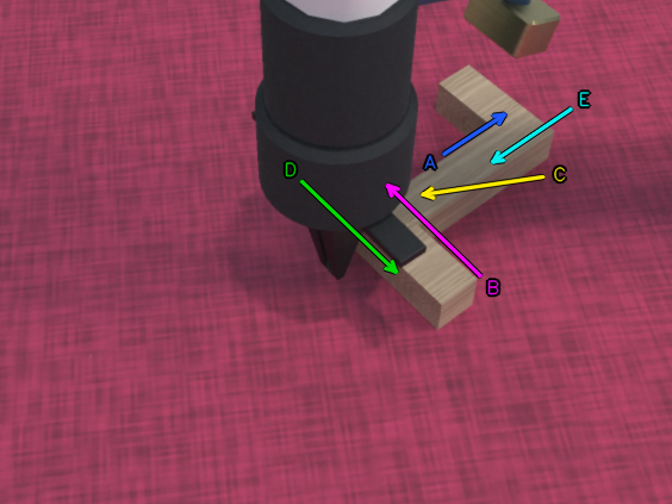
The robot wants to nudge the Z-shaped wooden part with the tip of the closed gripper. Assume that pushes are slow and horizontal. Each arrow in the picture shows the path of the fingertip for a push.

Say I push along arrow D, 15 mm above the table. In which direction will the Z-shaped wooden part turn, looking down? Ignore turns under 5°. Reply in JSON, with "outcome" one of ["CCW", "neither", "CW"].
{"outcome": "CCW"}
